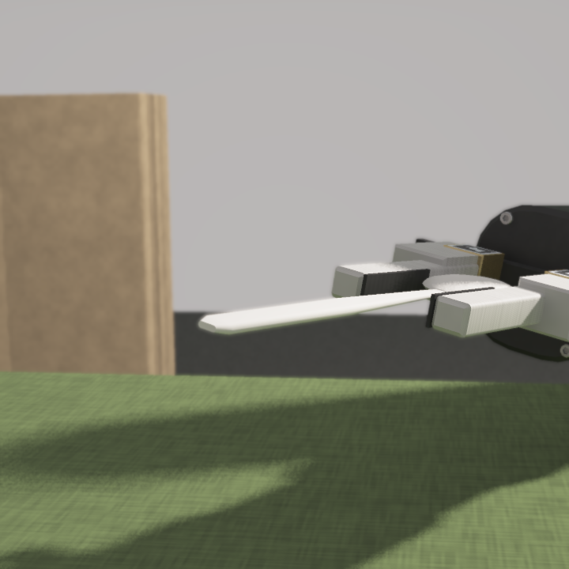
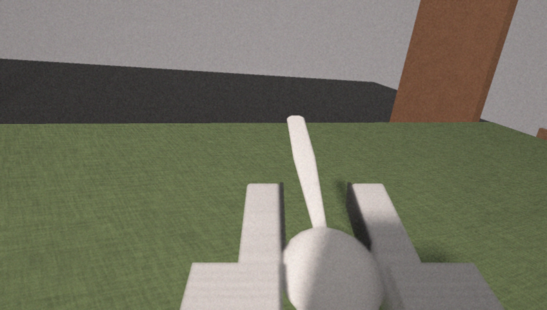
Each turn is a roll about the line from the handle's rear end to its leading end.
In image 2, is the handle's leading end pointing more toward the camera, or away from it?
away
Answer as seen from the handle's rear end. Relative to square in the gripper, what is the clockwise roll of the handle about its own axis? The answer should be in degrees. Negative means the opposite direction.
0.0
